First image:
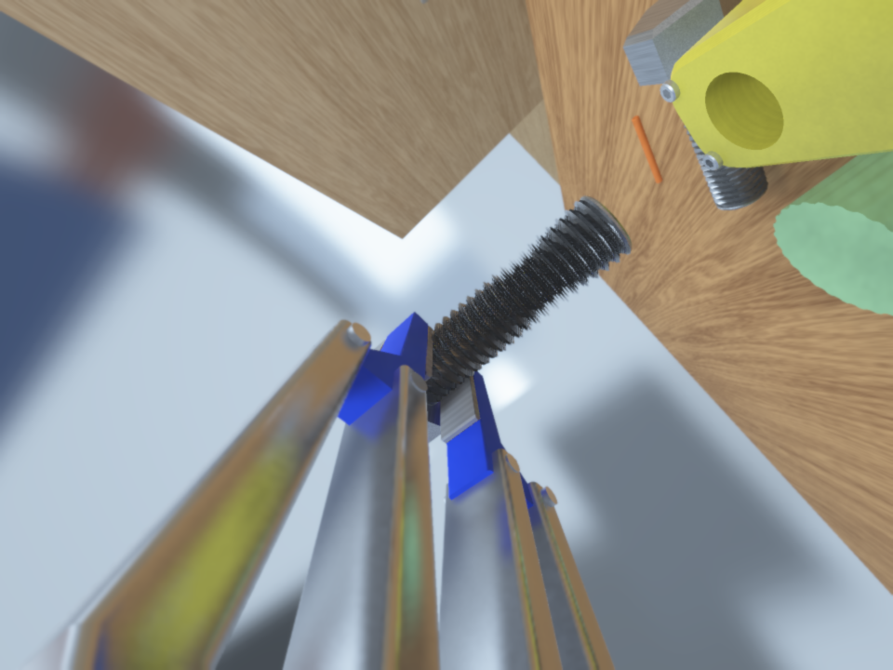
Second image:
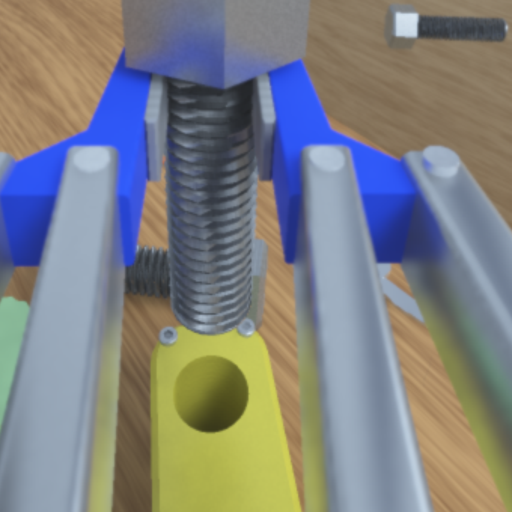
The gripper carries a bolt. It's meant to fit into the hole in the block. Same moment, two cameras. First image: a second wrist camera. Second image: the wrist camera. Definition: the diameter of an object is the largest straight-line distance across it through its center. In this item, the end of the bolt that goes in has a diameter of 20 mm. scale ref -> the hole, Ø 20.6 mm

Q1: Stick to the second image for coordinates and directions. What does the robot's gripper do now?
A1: It's lined up and straight, so slide it straight in.
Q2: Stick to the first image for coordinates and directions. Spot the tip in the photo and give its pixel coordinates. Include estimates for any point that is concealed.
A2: (607, 223)
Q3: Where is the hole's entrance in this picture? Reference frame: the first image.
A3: (741, 113)
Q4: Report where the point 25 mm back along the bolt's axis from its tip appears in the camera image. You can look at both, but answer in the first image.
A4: (531, 286)
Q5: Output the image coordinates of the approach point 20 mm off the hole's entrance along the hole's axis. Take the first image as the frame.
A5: (663, 177)
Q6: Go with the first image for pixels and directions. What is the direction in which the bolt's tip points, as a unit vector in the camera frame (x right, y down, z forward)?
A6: [0.73, -0.62, -0.28]
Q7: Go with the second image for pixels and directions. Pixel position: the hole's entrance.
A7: (210, 391)
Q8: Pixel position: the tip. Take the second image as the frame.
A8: (211, 300)
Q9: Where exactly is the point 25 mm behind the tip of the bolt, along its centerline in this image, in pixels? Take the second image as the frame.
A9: (211, 223)
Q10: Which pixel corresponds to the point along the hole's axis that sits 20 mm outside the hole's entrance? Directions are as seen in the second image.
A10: (211, 343)
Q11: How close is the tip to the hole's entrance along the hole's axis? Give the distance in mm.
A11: 36.0 mm
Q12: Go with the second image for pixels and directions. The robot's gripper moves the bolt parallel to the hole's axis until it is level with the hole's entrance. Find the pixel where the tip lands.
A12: (211, 391)
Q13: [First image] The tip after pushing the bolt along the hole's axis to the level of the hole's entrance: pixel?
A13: (741, 113)
